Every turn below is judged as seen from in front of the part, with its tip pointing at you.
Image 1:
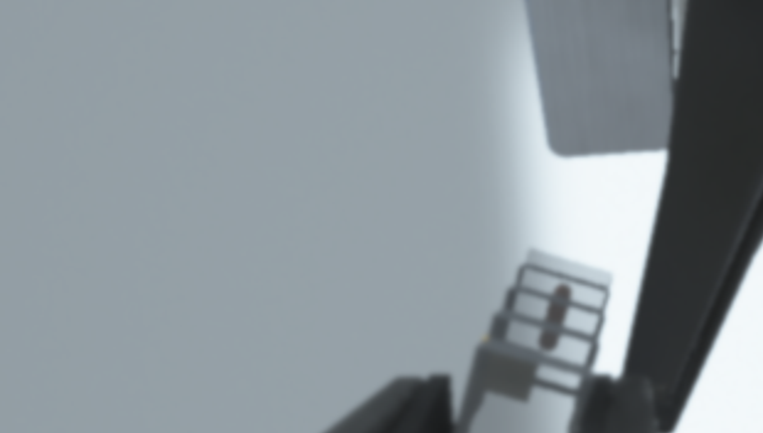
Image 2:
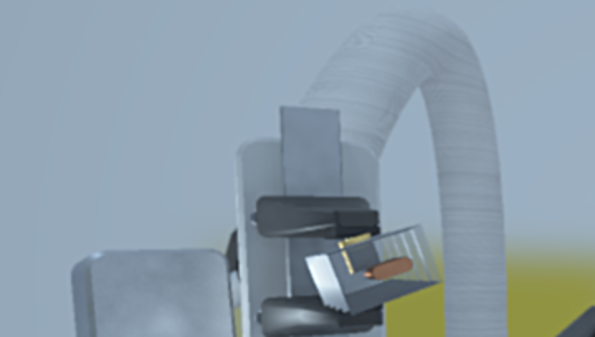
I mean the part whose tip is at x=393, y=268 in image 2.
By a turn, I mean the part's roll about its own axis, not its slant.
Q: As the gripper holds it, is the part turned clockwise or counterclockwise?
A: counterclockwise
